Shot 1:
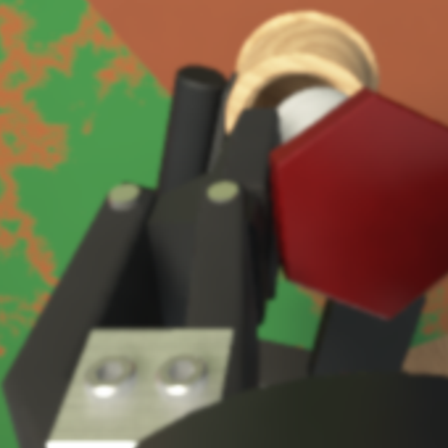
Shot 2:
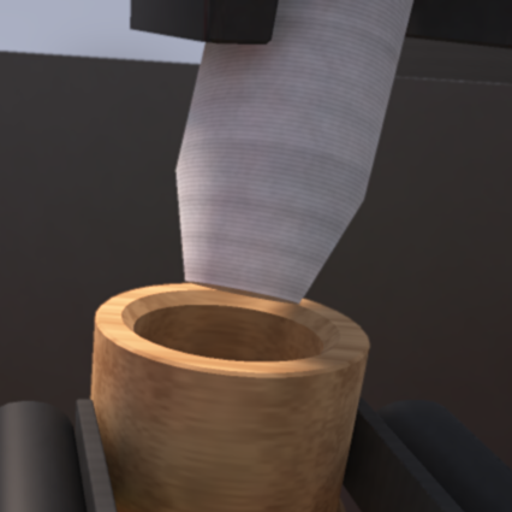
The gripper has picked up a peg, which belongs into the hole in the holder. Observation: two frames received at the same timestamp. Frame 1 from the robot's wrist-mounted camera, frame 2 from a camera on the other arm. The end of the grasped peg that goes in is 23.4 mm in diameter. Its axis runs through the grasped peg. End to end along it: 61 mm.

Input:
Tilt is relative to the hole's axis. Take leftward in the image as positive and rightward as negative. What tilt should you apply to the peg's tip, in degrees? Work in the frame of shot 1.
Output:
-13°

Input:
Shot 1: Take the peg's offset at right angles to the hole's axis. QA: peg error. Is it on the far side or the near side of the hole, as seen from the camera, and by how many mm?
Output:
Near side, 1.0 mm

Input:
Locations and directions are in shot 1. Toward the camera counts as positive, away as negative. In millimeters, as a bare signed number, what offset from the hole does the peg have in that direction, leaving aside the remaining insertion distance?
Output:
1.0

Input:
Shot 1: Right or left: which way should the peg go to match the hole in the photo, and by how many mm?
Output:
Left, 1.8 mm

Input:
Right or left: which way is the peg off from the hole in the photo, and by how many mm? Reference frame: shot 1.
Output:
Right, 1.8 mm

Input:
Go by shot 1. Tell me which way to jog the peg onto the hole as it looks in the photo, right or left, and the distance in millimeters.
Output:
Left, 1.8 millimeters

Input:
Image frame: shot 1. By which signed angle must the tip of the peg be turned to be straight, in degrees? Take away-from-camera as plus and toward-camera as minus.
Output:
-16°

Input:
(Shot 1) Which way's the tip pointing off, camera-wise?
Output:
Away from the camera.
